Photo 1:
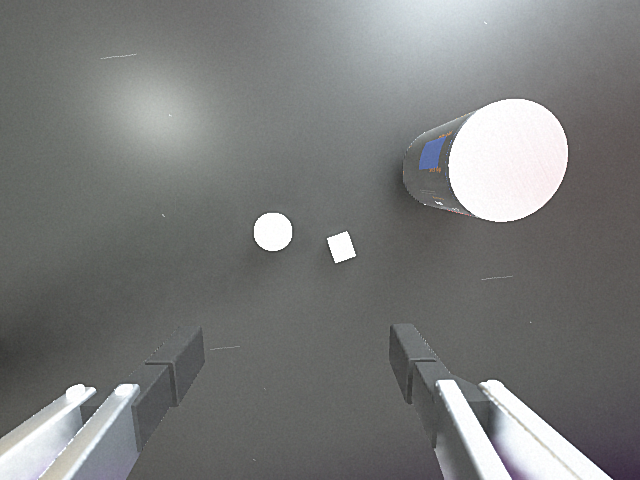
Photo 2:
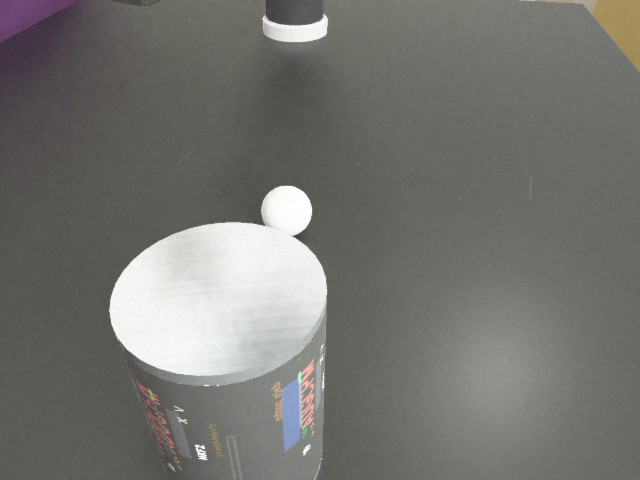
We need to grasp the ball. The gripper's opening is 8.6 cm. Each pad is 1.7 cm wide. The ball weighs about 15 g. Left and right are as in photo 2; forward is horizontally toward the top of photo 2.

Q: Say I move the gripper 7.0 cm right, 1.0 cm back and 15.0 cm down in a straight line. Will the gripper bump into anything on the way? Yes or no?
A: No
